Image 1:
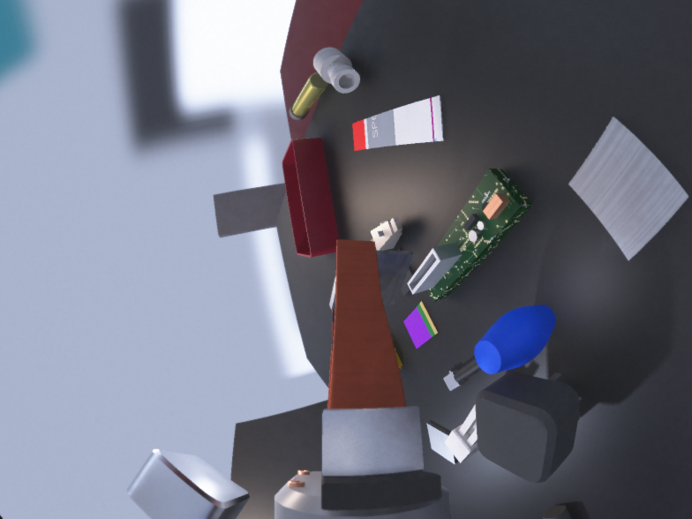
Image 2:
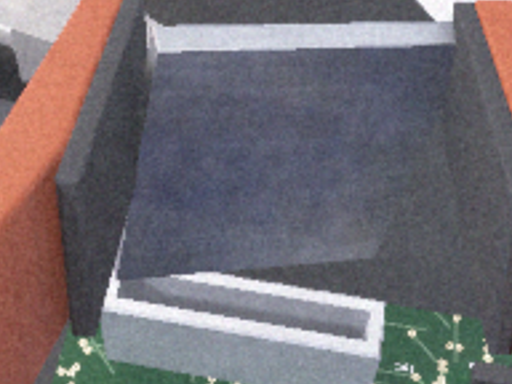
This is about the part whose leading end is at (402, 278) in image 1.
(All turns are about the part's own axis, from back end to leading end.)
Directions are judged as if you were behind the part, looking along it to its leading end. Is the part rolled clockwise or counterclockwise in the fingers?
Counterclockwise
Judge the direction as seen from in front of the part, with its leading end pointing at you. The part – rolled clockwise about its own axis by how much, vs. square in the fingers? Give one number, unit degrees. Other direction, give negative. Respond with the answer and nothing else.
17
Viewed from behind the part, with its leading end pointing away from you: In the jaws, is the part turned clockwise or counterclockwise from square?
Counterclockwise
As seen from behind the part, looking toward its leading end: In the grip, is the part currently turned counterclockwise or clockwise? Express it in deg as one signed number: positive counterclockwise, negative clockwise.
17
